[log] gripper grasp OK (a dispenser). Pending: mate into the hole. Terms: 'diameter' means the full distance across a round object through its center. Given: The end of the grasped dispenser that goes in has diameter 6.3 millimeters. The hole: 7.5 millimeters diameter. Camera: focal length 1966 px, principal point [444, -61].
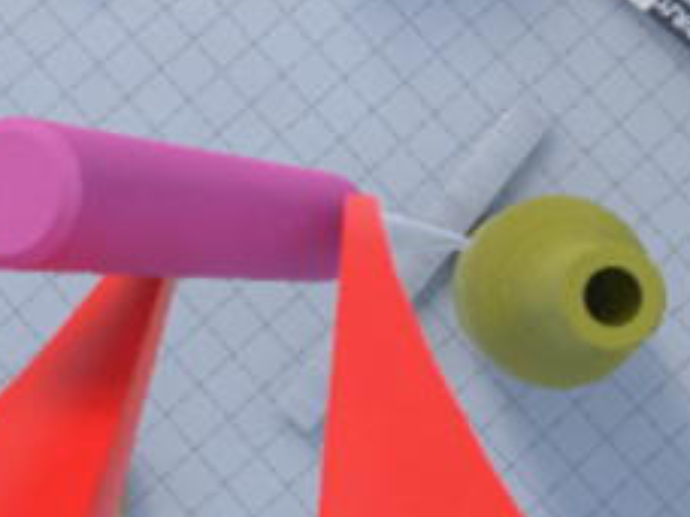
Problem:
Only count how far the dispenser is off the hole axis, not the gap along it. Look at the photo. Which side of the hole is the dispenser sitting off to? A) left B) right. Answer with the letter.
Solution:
A
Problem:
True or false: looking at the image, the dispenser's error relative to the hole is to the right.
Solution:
False
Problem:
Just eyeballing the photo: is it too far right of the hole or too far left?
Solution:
It's too far left.
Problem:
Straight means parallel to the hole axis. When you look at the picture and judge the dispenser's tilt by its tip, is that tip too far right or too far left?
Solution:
The tip is too far right.
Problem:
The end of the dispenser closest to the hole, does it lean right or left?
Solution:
It leans right.
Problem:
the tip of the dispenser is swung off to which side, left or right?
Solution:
right
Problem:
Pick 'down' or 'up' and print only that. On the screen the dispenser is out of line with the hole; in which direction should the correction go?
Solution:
down
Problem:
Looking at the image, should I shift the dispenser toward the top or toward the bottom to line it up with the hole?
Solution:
Shift it toward the bottom of the image.
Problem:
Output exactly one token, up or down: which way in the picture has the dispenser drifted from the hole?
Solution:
up
